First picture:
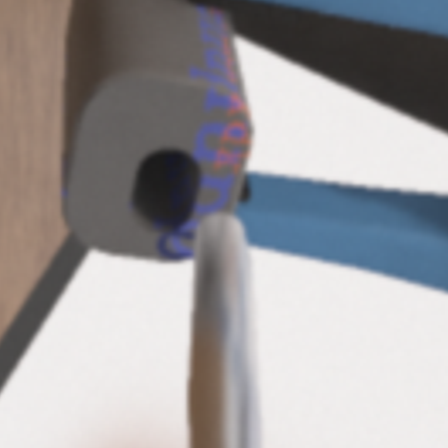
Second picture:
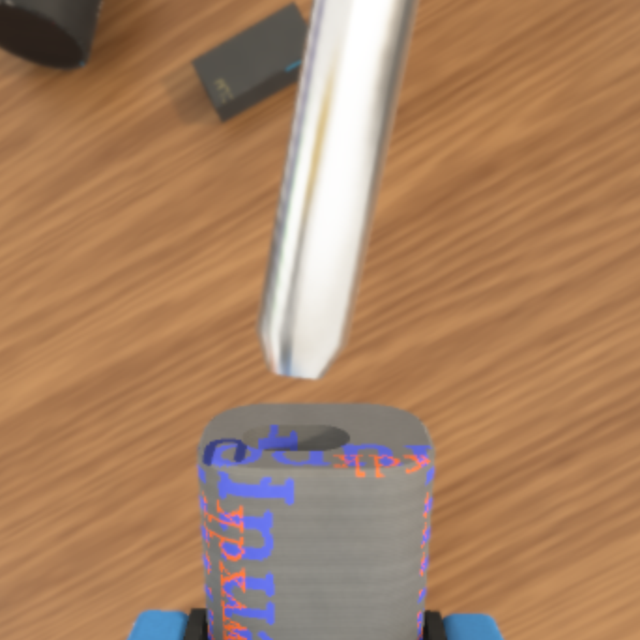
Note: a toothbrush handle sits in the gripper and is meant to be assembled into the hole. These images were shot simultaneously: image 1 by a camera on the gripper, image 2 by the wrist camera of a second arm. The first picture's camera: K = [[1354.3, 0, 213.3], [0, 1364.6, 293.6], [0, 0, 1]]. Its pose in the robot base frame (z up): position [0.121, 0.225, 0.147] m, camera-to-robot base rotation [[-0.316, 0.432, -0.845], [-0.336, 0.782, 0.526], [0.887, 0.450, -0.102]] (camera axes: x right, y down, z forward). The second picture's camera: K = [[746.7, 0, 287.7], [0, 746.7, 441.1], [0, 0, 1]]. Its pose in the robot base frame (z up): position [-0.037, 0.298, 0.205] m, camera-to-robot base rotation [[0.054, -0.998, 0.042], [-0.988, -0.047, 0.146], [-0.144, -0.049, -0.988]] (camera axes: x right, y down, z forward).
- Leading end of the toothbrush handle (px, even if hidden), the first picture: (224, 240)

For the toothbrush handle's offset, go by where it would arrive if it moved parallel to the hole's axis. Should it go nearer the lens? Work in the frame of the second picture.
No

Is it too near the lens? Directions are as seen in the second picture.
Yes

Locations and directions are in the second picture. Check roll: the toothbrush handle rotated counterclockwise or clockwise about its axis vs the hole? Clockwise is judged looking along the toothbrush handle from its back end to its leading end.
Counterclockwise
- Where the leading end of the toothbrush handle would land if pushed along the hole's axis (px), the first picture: (217, 198)
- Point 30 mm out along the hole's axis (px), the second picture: (293, 167)
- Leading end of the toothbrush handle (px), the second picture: (294, 373)

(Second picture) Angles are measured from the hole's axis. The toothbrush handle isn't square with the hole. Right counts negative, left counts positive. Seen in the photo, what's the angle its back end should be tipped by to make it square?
11°

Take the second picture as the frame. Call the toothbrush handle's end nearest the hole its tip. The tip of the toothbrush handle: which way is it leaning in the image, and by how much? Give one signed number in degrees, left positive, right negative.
11°
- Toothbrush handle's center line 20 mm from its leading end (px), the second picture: (332, 175)
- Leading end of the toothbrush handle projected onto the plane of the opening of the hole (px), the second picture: (295, 460)

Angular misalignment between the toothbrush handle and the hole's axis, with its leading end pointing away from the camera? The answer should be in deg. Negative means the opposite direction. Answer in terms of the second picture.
-7

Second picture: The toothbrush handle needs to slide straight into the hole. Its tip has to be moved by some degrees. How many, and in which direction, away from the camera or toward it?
7 degrees, away from the camera.

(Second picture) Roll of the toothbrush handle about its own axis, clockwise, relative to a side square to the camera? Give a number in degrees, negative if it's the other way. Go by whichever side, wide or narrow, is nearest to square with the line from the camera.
-29
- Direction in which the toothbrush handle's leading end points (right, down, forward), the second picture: [-0.19, 0.95, 0.25]
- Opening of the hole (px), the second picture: (295, 437)
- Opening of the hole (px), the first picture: (165, 191)
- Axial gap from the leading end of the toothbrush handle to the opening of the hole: 9.9 mm
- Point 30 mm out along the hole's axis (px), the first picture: (178, 330)
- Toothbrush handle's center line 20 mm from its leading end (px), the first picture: (224, 304)

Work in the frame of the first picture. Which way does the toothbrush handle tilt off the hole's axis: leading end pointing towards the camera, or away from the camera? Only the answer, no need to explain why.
Away
